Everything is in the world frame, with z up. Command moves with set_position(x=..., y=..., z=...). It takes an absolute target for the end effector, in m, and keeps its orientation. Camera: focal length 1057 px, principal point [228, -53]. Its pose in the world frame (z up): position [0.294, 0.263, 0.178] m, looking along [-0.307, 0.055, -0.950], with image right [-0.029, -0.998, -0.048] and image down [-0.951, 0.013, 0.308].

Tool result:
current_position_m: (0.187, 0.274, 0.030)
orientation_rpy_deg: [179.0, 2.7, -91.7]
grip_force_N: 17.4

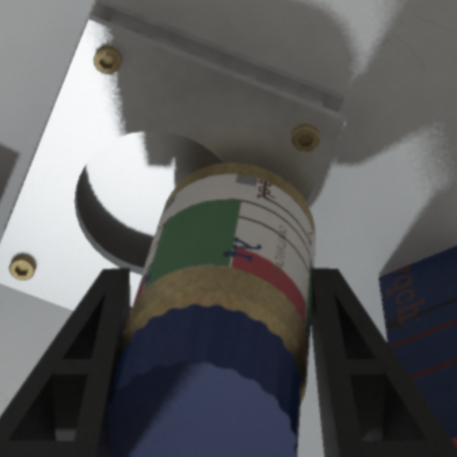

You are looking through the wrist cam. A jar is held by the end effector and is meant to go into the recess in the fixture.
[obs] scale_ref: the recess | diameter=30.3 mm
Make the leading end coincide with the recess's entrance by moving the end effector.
set_position(x=0.191, y=0.289, z=0.029)

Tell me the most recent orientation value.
[179.0, 2.7, -91.7]

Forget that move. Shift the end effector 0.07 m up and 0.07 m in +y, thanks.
set_position(x=0.187, y=0.344, z=0.100)
